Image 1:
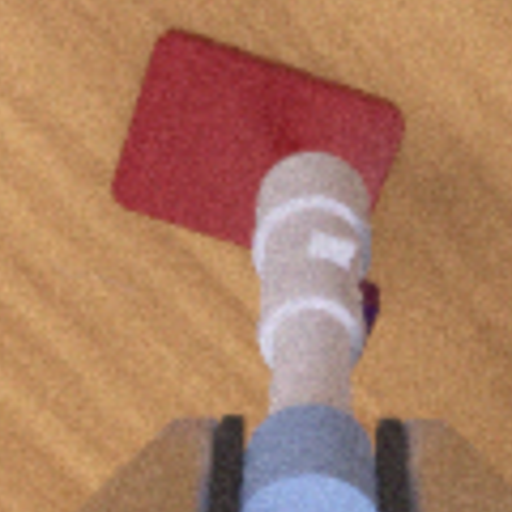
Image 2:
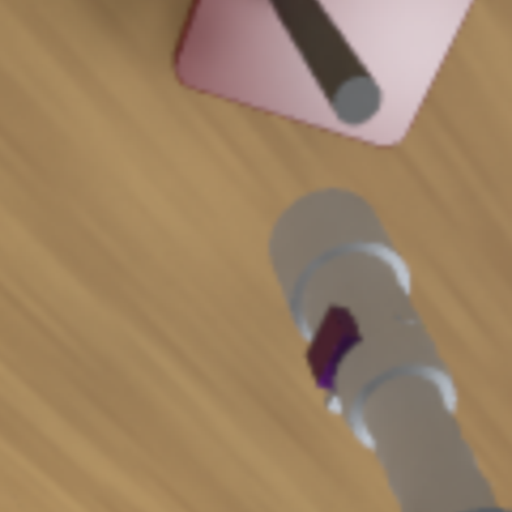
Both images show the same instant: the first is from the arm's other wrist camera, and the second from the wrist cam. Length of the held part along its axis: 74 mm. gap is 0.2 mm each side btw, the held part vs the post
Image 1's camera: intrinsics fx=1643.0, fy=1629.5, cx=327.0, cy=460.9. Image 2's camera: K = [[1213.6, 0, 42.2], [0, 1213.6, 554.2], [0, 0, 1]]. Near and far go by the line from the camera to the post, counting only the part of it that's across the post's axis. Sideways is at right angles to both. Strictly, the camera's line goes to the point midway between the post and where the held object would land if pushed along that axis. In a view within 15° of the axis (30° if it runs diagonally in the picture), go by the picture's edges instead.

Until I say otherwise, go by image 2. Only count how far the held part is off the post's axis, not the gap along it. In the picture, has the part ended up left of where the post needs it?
Yes

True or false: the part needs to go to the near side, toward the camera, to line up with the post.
True

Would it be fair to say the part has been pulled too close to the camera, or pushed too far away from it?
pushed
